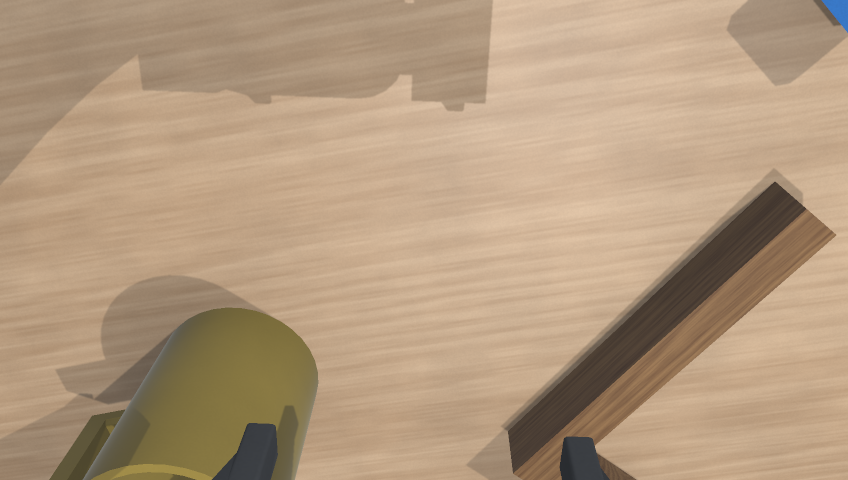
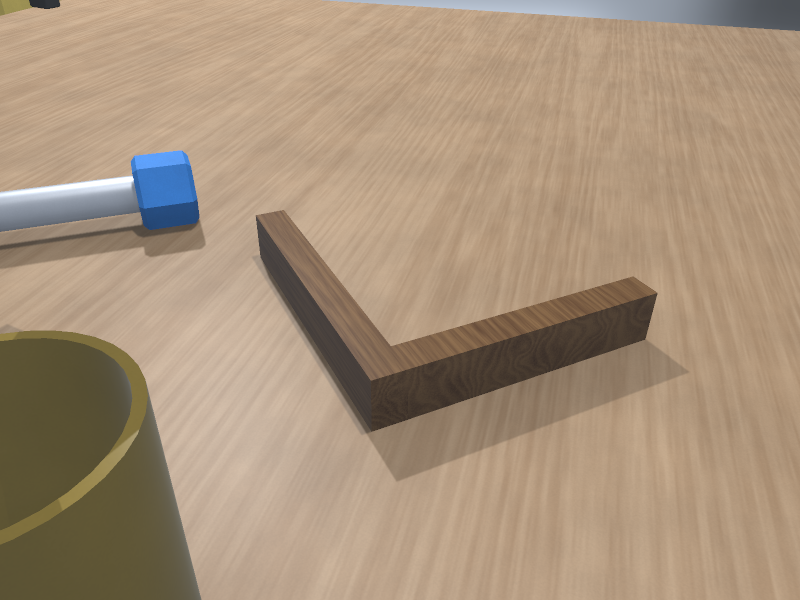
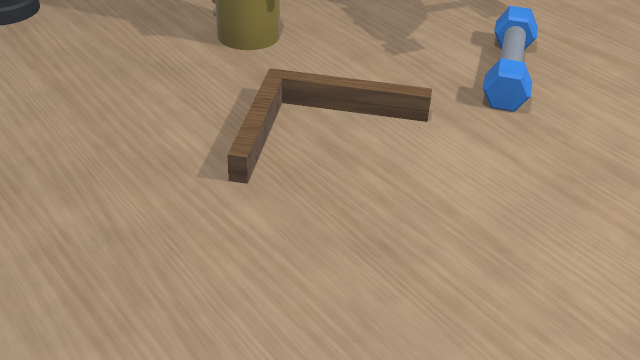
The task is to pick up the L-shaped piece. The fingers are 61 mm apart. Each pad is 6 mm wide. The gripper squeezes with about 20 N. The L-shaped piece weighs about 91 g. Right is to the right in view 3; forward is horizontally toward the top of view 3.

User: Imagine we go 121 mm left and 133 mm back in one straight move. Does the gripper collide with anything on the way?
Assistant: No.
